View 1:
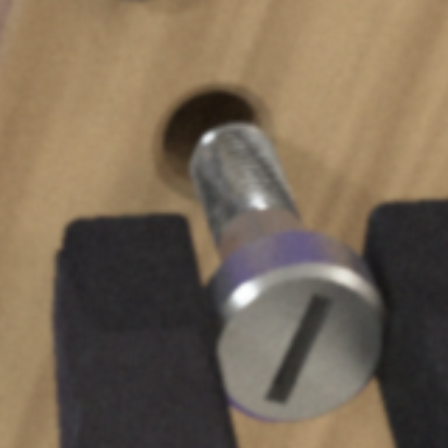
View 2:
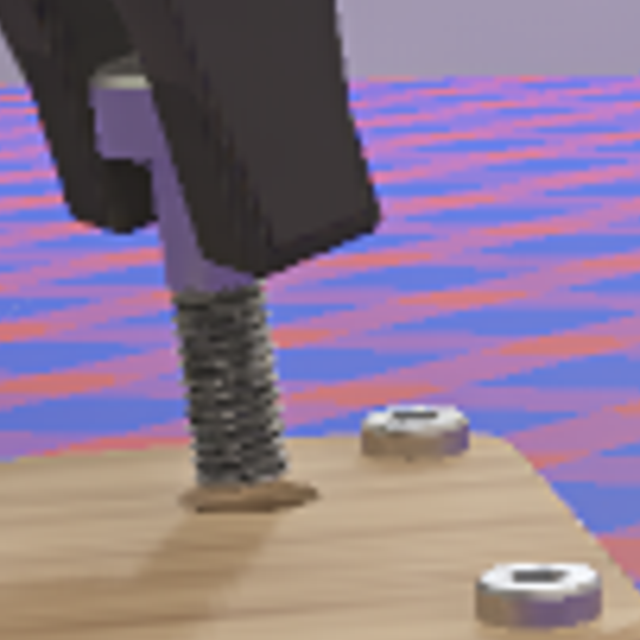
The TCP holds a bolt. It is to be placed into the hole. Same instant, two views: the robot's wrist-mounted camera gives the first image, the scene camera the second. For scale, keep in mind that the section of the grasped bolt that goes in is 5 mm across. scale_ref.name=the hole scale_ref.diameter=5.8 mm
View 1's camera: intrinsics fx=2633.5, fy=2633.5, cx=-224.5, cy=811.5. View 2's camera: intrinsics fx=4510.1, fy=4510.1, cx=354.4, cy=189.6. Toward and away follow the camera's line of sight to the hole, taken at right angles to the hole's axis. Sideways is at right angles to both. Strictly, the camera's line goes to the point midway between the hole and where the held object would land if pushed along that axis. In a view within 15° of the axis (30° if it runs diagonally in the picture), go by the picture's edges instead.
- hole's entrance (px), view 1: (213, 143)
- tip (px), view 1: (232, 161)
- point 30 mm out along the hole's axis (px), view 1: (319, 375)
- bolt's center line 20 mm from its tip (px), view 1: (295, 340)
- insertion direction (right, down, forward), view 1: [-0.04, -0.58, 0.81]
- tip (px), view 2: (242, 477)
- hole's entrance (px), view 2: (248, 497)
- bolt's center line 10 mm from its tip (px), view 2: (215, 279)
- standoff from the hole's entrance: 1 mm
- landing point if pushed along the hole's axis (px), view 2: (243, 502)
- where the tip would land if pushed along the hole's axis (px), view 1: (228, 153)
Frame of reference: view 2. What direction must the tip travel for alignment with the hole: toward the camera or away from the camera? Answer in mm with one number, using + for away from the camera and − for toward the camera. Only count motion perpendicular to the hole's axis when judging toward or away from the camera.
1
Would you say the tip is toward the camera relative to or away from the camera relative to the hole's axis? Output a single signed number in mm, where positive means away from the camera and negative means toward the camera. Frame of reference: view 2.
-1
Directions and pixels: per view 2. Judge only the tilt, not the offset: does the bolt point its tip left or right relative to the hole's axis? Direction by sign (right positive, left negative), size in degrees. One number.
5
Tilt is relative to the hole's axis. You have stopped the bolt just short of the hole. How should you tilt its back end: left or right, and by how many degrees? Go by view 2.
Right, 5°
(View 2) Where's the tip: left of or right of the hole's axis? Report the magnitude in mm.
0 mm
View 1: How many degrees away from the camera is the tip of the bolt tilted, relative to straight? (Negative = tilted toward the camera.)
-4°
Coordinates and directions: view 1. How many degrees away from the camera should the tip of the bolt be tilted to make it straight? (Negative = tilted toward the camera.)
4°
